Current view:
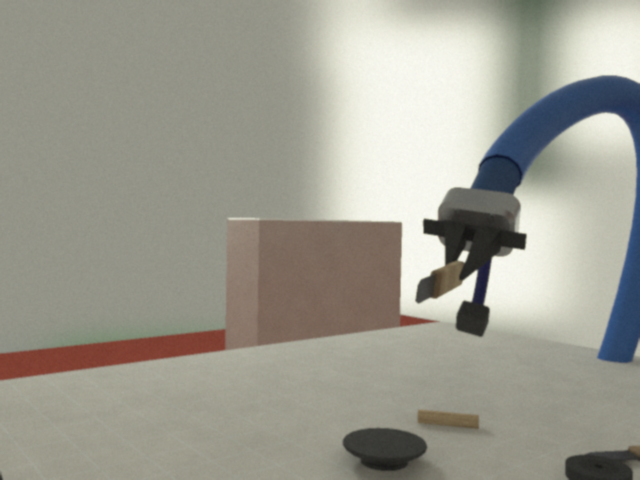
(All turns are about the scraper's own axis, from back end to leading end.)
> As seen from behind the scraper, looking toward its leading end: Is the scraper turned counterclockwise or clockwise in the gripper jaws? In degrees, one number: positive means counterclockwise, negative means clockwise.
0
